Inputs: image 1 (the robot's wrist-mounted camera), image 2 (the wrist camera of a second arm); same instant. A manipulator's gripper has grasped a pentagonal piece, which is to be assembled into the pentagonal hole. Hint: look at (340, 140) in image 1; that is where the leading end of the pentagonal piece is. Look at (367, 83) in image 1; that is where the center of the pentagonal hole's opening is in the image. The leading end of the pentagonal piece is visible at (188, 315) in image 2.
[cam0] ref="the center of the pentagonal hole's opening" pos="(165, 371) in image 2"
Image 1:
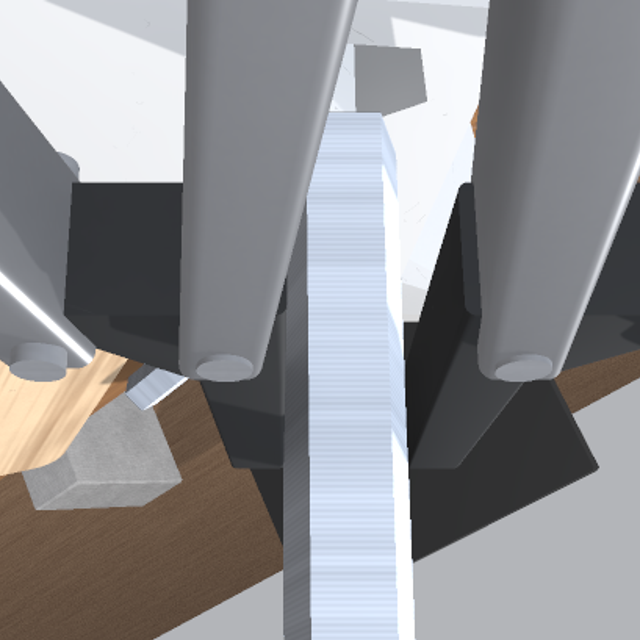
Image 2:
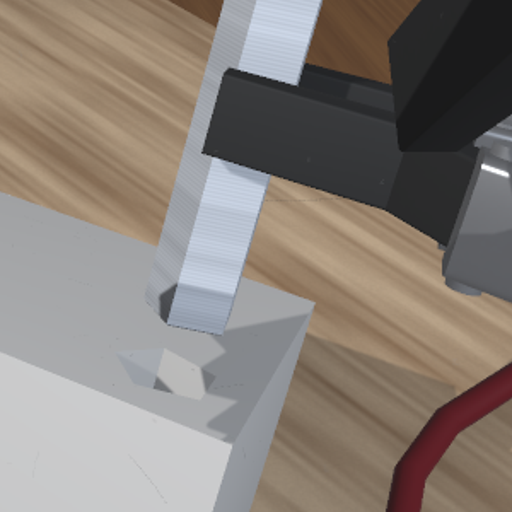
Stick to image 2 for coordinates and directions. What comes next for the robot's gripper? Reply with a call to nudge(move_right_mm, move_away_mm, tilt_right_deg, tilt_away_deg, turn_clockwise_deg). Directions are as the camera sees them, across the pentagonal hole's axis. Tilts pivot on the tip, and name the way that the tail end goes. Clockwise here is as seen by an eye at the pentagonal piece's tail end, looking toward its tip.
nudge(-1.0, -3.6, 0, 0, 6)
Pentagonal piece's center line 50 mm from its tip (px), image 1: (348, 534)
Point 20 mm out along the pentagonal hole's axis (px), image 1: (372, 223)
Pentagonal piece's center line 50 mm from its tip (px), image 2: (275, 8)
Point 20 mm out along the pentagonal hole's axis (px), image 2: (198, 256)
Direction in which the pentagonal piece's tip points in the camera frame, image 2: [-0.21, 0.93, 0.29]
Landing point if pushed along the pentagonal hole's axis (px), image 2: (174, 364)
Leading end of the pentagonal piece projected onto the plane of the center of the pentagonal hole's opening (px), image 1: (339, 80)
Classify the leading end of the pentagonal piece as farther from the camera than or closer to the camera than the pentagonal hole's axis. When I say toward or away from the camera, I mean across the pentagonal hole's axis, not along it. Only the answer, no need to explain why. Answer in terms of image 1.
Closer
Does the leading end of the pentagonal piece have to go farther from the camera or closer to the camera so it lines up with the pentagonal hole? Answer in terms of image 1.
Farther
